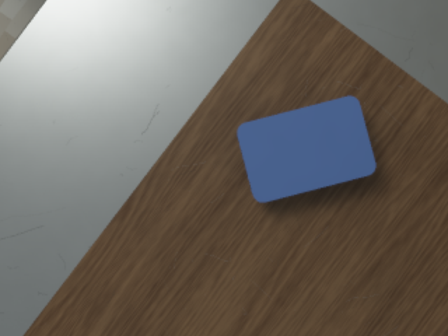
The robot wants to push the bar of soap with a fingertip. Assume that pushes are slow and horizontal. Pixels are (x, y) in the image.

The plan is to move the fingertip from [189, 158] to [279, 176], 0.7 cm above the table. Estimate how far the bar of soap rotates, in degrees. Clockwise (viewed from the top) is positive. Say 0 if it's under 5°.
-13
